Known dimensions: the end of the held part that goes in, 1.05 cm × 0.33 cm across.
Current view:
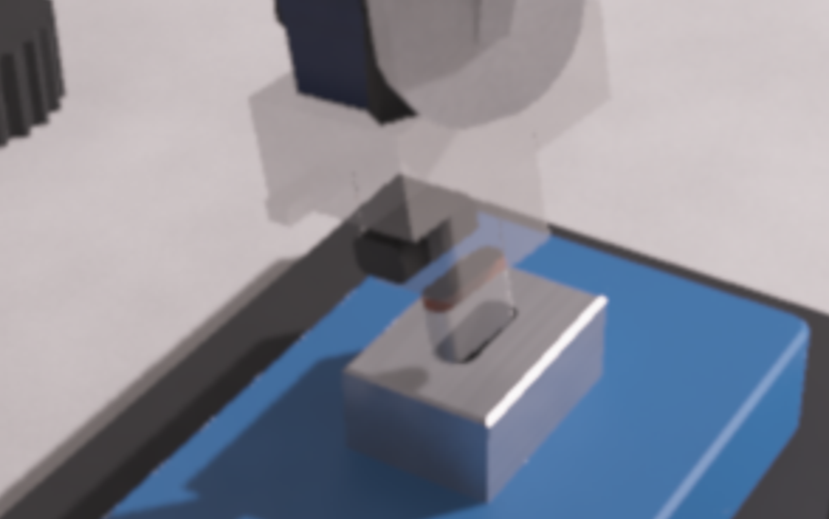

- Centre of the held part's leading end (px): (473, 337)
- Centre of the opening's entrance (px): (476, 331)
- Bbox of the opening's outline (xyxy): [435, 300, 517, 364]
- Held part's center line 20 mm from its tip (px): (445, 159)
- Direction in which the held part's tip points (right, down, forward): [0.14, 0.84, 0.53]
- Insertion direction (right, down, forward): [0.01, 0.81, 0.59]
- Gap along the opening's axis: 4.7 mm
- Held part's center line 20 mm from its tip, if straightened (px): (473, 165)
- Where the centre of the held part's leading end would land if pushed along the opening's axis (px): (473, 375)
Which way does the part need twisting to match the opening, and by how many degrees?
Counterclockwise, 8°
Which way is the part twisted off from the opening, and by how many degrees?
Clockwise, 8°
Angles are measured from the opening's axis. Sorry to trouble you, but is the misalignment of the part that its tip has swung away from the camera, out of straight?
No
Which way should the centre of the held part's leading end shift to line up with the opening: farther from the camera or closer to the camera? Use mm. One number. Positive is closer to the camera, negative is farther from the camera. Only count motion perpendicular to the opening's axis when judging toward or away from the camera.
-7.3
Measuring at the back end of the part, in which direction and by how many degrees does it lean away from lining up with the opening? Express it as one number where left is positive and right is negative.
+8°
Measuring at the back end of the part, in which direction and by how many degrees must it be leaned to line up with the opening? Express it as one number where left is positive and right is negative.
-8°
